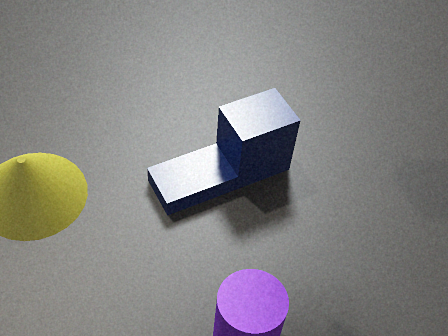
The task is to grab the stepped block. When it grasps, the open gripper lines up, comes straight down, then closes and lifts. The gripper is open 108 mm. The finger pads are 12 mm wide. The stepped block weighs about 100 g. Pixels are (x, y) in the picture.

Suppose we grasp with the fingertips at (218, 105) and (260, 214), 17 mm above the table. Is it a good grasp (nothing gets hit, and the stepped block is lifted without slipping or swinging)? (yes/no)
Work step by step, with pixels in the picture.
Way in: clear.
The fingers overlap it by 36 mm from their tips.
Width at the pads: 37 mm
Once gripped, the pads press on it about 5° from head-on.
Weight: about 100 g
Center of mass: (239, 149), 2 mm horizontally from the middle of where it's gripped
The pads can hold that.
Answer: yes
